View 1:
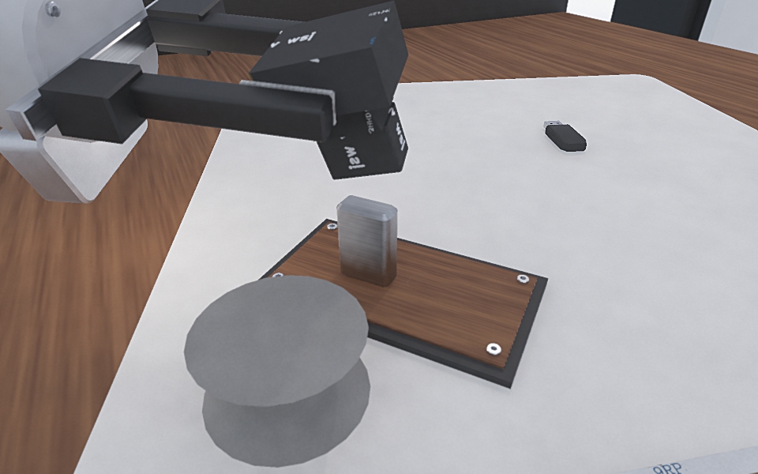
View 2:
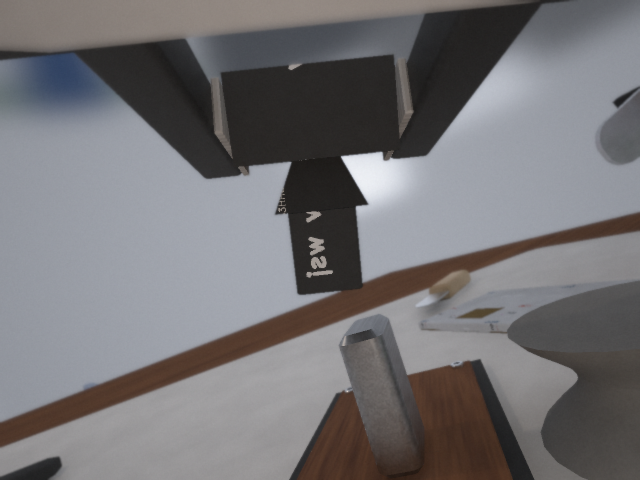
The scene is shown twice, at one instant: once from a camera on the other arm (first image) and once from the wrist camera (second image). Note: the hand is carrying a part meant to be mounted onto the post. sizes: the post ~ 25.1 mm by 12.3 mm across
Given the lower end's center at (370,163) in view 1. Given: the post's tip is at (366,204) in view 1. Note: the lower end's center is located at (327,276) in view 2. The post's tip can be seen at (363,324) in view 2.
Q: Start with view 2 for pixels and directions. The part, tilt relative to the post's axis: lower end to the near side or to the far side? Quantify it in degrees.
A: Far side, 14°

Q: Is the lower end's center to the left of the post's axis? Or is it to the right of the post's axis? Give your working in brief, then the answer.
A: Lower end at (327,276), post at (363,324)
Gap along the axis ≈ 15.9 mm
Pushed straight on, it lands at (344,329)
Its miss has a component of 19.2 px left
Scale that way ≈ 3.51 px/mm
Offset = 19.2 / 3.51 = 5.5 mm
=> Left

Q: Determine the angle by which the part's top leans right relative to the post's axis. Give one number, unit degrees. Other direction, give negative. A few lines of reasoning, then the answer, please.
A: Lower end at (327,276)
50 mm back along its center line: (309,95)
If it were straight, that would be at (276,114)
The difference has a component of 35.9 px right
At about 3.57 px/mm, that's 35.9 / 3.57 = 10.1 mm
Its top leans asin(10.1 / 50) = 12° that way, so its lower end points left
=> 12

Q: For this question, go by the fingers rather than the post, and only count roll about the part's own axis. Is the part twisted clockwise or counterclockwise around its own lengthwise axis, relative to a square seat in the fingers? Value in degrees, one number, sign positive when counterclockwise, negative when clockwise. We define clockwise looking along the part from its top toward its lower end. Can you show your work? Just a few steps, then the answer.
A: Across its lower end, its midline runs from (298,279) to (357,273)
Square in the fingers, that would run from (298,279) to (357,273)
So it's rolled about 0°
=> 0

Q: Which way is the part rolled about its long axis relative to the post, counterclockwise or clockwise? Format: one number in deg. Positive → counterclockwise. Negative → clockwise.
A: 13

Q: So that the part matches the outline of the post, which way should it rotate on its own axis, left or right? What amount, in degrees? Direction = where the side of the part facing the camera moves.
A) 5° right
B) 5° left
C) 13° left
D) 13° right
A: C

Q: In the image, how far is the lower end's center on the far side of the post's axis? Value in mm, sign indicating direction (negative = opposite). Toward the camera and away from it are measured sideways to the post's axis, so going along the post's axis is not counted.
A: 0.5

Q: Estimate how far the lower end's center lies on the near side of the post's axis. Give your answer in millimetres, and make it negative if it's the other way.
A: -0.5
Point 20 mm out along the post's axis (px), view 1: (365,159)
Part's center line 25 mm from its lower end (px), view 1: (350,109)
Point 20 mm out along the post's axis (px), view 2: (341,257)
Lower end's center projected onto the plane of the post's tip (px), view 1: (371,198)

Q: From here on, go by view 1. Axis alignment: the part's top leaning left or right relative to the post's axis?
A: Left
